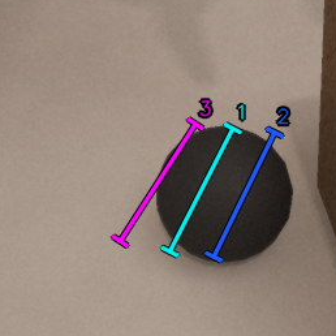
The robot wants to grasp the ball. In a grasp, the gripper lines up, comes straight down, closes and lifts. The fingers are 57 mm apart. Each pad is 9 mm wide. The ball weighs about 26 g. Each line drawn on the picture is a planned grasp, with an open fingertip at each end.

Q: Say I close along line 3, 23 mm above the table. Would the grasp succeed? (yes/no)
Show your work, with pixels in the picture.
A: Open fingertips: (120, 241) and (195, 123)
Way in: clear.
The fingers overlap it by 11 mm from their tips.
They meet a corner or a slope.
That's too steep for friction to hold.
Answer: no
